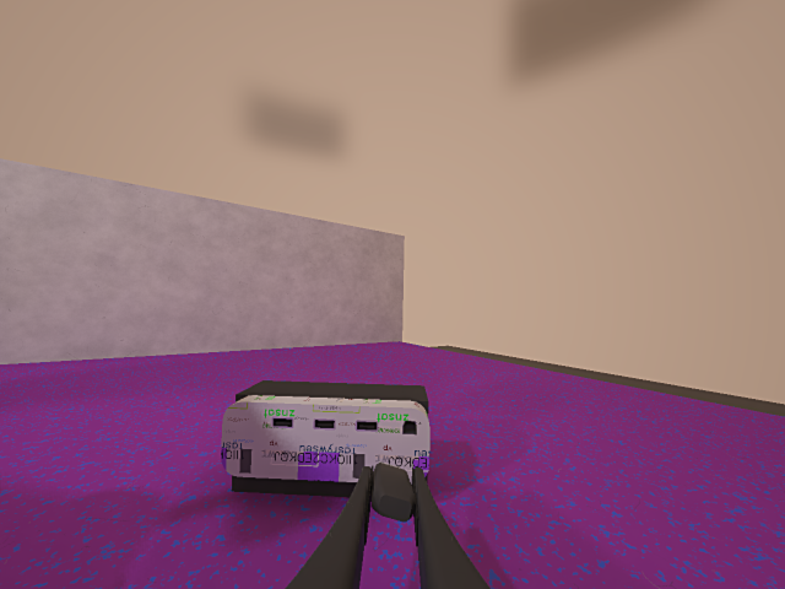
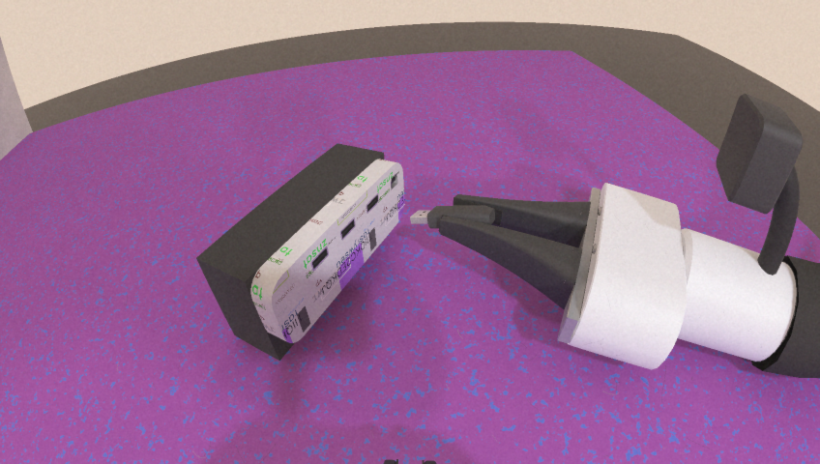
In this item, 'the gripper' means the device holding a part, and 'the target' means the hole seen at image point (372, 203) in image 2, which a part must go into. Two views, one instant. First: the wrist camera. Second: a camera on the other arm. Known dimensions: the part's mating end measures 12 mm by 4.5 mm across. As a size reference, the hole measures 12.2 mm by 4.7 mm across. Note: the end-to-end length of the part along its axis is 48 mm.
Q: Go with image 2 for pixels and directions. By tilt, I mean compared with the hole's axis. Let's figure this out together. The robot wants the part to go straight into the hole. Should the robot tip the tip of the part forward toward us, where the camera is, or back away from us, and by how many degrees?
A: Forward toward us, 5 degrees.
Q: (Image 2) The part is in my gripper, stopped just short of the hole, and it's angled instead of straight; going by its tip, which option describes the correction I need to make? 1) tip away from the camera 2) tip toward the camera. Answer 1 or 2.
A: 2
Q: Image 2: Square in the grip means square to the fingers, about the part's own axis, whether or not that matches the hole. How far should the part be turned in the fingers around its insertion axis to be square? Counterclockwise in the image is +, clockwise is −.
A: 14°
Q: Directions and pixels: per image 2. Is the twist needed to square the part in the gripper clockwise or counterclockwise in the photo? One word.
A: counterclockwise
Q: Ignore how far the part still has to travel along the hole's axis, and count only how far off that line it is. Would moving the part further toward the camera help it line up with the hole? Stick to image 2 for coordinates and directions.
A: Yes
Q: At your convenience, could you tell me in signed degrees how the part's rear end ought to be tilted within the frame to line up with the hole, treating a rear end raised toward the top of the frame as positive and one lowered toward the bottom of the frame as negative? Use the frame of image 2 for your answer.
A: -14°
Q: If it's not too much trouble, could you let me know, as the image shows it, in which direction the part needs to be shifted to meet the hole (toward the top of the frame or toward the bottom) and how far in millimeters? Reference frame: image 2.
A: Toward the top of the frame, 1 mm
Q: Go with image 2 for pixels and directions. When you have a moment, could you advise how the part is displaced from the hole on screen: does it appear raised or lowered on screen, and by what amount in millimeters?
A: Lowered, 1 mm
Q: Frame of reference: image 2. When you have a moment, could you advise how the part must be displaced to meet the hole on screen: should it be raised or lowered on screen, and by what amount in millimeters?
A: Raised, 1 mm
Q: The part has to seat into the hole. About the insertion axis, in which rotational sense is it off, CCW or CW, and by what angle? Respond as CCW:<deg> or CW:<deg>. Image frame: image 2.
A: CW:14
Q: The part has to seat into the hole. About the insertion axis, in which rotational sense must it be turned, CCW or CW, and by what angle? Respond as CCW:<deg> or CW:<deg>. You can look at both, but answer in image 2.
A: CCW:14
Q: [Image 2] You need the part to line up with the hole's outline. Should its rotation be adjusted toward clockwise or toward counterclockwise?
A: It should be adjusted toward counterclockwise.
